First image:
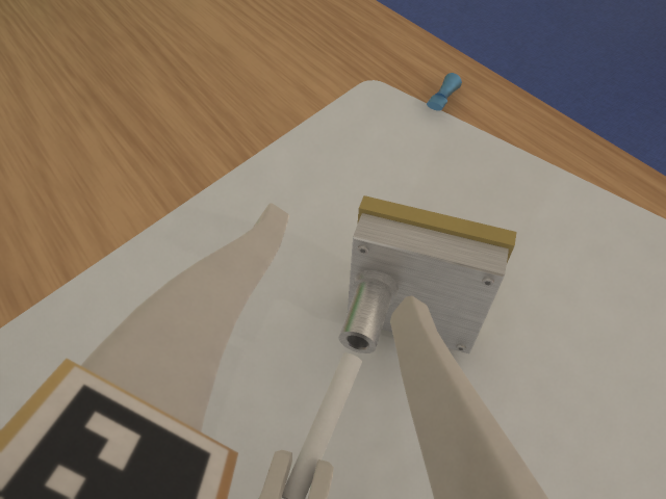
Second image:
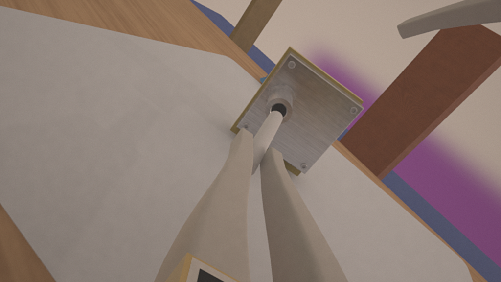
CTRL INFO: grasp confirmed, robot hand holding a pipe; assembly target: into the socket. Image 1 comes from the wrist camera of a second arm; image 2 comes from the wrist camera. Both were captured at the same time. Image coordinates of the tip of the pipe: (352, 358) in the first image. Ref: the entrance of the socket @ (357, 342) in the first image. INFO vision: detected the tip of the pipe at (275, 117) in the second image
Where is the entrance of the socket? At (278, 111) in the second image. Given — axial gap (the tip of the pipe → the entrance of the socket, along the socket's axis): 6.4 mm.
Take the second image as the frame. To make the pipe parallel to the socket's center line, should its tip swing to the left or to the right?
left

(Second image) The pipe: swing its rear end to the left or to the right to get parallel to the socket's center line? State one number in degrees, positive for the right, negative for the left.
9

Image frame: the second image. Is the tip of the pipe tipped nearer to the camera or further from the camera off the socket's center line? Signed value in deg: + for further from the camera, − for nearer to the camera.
-5

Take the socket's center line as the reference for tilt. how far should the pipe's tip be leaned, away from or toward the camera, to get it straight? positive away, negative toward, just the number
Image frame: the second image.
+5°

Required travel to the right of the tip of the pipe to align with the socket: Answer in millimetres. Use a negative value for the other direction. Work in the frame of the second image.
1.3

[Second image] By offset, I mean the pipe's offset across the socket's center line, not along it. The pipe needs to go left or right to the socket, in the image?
Right

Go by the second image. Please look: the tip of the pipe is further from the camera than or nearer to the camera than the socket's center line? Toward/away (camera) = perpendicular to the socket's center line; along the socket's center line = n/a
further
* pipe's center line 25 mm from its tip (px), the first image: (329, 411)
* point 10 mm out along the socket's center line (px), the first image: (350, 362)
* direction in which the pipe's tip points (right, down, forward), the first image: [0.40, -0.79, 0.46]
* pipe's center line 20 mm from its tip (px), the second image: (268, 130)
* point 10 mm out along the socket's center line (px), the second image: (278, 116)
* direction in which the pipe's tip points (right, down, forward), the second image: [0.28, -0.42, 0.86]
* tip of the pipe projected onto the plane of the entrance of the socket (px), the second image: (276, 114)
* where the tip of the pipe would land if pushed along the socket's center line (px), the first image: (356, 345)

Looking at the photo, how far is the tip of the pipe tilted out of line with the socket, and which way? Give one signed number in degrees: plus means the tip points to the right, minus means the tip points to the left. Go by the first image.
5°
